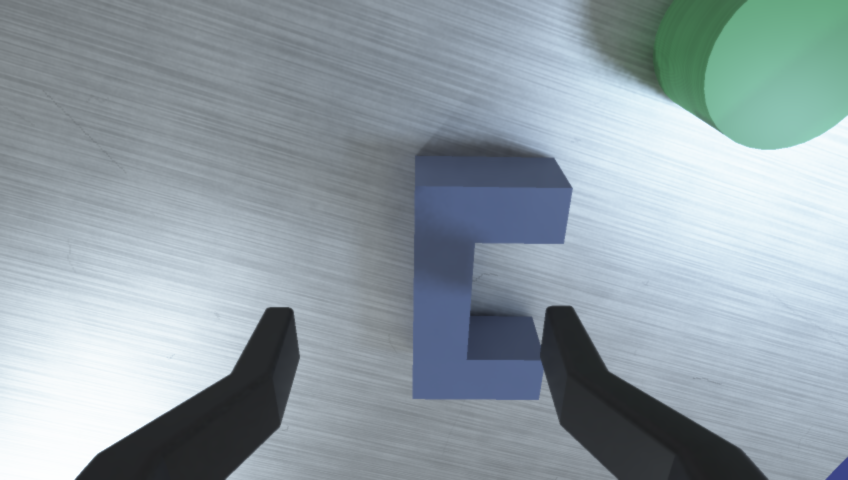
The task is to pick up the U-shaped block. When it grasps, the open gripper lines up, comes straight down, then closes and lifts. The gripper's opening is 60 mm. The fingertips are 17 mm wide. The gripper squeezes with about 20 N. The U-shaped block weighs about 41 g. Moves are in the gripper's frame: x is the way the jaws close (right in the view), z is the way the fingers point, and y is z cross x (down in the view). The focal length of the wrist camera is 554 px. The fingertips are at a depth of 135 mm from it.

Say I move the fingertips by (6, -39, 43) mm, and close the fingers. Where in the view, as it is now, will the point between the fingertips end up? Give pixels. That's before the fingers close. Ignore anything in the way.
(439, 126)

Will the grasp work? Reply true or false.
false
